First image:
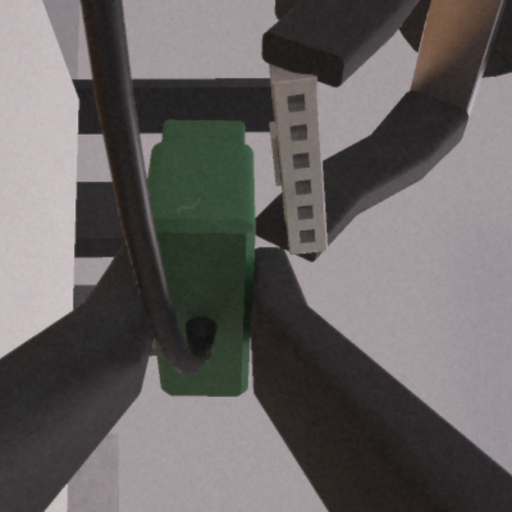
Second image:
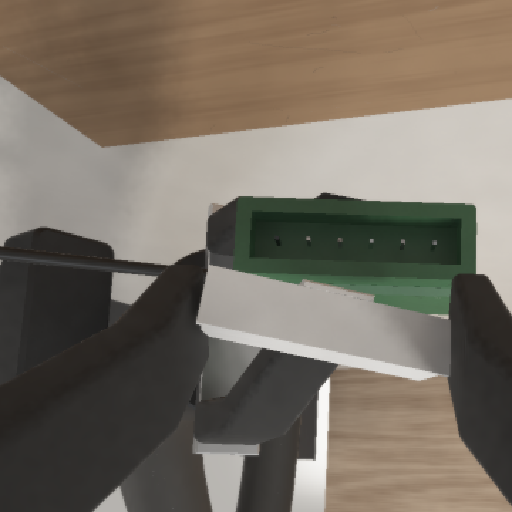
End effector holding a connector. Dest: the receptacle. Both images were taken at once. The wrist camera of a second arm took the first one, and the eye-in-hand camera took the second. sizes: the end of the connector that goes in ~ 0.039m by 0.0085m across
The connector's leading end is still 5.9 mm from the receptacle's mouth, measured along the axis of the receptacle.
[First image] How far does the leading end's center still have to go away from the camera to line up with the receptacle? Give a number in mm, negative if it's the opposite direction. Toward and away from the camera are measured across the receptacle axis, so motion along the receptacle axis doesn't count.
5
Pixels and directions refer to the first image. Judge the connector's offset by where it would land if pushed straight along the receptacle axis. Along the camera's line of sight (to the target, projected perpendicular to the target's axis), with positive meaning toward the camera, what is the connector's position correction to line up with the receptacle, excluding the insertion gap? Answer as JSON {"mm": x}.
{"mm": -5}
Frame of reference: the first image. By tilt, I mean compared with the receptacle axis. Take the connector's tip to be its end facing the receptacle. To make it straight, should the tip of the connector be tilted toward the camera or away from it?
The tip should be tilted 12° away from the camera.
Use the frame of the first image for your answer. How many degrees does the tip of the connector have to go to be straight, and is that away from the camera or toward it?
12°, away from the camera
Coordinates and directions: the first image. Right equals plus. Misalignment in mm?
20 mm
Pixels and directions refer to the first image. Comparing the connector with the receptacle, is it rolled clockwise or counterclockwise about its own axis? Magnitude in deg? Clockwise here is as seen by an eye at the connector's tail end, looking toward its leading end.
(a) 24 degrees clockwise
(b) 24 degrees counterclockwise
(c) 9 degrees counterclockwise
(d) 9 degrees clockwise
d
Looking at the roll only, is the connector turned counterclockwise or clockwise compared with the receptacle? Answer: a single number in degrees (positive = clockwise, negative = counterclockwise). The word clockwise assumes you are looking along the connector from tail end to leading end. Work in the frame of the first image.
9
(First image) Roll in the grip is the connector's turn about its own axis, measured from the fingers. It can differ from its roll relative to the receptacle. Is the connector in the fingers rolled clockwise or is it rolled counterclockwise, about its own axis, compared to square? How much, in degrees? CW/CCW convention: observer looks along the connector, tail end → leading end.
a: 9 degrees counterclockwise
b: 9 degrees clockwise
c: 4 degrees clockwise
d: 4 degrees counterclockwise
b
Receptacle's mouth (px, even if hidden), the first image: (206, 215)
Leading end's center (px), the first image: (302, 174)
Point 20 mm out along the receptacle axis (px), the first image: (209, 155)
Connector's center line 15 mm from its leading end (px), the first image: (297, 143)
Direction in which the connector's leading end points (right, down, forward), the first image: [-0.01, 0.61, -0.79]
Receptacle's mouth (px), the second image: (355, 237)
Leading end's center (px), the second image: (317, 335)
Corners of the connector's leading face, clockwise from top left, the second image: (211, 287), (426, 335), (418, 380), (201, 335)
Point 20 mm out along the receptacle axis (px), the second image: (356, 202)
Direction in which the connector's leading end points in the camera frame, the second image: [-0.21, 0.13, 0.97]
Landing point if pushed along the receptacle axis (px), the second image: (319, 340)
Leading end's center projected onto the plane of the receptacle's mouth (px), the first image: (304, 193)
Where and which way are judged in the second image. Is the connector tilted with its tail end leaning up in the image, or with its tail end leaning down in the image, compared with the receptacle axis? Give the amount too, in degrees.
Down, 1 degree
